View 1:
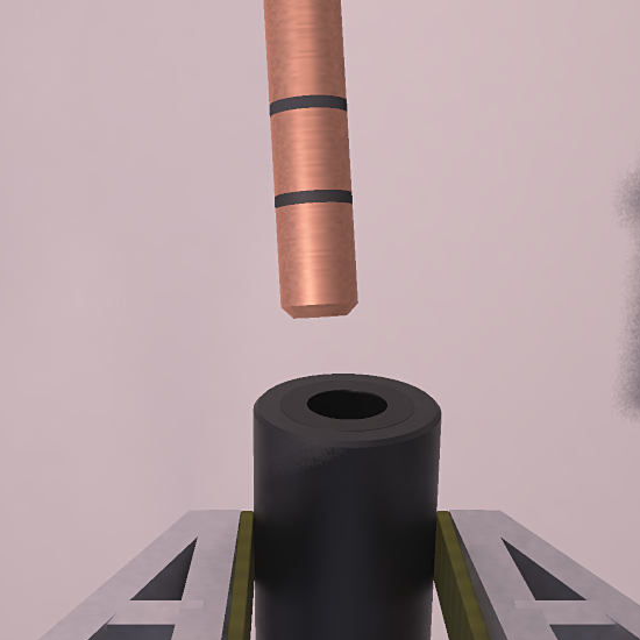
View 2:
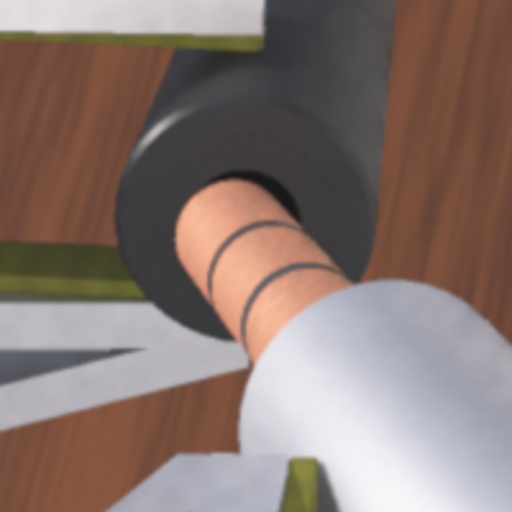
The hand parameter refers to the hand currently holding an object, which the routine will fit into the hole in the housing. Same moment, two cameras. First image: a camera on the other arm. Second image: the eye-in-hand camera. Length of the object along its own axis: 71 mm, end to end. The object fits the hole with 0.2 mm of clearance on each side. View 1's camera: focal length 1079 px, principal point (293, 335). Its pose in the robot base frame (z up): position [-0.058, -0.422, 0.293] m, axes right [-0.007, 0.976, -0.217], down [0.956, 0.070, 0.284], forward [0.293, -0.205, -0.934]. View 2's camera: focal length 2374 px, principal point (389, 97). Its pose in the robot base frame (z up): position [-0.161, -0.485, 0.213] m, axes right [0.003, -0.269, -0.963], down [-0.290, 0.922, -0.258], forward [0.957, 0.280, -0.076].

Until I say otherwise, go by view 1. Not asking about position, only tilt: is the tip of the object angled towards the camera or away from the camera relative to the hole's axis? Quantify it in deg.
towards, 18°
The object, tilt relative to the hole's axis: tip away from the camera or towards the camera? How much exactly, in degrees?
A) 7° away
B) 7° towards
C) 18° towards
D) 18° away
C
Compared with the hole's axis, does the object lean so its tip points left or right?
right
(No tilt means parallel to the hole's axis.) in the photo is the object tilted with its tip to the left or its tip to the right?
right
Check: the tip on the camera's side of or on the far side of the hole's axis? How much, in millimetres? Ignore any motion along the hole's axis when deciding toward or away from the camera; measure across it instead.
camera's side, 1 mm
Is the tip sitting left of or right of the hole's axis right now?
left
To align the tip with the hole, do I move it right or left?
right
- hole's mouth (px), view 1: (347, 404)
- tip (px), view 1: (320, 316)
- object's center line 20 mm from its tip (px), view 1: (306, 73)
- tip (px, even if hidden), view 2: (227, 230)
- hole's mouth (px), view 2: (244, 223)
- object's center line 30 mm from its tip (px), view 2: (379, 417)
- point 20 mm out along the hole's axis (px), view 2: (212, 351)
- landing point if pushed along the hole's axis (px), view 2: (239, 185)
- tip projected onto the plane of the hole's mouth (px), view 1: (319, 406)
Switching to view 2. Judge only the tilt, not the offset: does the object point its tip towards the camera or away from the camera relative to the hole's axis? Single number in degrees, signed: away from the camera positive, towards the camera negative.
7
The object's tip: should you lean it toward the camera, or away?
toward
